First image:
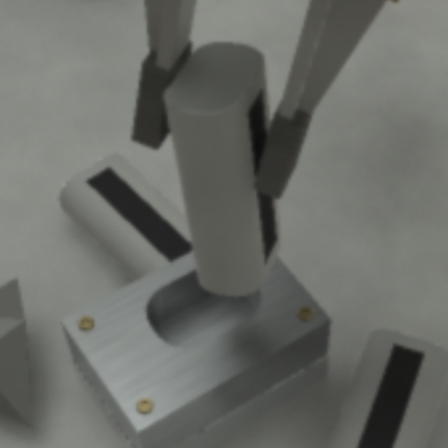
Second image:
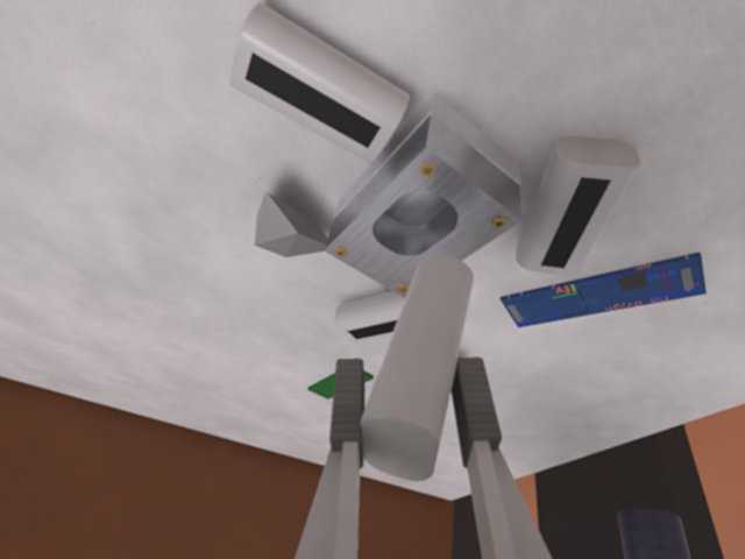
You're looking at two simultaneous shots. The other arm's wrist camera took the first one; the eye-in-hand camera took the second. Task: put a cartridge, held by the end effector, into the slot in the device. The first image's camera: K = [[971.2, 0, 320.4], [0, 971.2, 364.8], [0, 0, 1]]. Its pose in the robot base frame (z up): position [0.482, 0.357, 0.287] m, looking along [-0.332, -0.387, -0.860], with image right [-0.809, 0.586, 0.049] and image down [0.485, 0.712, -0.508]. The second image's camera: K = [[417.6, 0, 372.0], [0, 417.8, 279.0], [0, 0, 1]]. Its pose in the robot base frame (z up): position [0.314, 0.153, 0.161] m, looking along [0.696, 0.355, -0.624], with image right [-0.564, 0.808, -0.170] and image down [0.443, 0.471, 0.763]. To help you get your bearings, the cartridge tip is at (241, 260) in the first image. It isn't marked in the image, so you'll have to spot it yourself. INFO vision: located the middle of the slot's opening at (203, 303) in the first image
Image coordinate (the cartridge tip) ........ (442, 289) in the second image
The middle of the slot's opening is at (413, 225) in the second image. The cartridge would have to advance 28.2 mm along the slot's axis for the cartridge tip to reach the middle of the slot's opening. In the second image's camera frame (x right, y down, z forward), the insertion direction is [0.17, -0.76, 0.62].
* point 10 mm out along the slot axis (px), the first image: (201, 284)
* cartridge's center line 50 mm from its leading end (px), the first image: (218, 102)
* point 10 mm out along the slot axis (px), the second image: (410, 244)
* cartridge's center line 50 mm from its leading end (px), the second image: (404, 424)
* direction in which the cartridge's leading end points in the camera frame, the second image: [0.30, -0.65, 0.70]
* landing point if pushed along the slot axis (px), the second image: (447, 230)
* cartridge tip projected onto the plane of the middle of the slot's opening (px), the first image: (243, 317)

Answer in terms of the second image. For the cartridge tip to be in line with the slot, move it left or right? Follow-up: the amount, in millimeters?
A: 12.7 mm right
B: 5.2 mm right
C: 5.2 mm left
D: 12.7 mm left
D

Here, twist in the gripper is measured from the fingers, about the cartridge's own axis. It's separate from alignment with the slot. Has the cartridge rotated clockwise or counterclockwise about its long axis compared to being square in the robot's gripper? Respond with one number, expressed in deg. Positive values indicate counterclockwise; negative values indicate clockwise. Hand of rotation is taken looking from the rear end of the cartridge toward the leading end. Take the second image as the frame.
-1

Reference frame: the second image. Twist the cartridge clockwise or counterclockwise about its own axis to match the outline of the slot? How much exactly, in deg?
clockwise, 37 deg

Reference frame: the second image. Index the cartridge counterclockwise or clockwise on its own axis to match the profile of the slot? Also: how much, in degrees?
clockwise, 37 deg

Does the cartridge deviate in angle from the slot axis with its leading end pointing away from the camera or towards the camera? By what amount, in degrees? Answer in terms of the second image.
away, 8 deg

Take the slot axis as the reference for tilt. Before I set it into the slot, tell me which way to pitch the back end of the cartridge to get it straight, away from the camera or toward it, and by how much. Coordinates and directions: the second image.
Away from the camera by 8°

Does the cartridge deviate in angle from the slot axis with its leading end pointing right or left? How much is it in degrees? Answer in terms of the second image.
right, 8 deg

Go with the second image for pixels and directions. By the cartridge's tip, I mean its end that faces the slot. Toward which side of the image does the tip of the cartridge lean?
Right

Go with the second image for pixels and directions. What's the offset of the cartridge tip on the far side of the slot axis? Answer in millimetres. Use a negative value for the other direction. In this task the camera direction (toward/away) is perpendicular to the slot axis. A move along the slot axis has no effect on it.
0.6

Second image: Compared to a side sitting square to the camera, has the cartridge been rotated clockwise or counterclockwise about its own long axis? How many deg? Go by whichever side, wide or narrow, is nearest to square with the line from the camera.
counterclockwise, 5 deg

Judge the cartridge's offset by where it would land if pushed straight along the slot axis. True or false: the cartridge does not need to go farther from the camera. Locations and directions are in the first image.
False

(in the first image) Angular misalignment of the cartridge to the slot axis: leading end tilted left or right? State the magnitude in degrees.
right, 4 deg

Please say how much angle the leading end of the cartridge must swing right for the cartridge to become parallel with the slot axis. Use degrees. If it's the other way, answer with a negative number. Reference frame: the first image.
-4
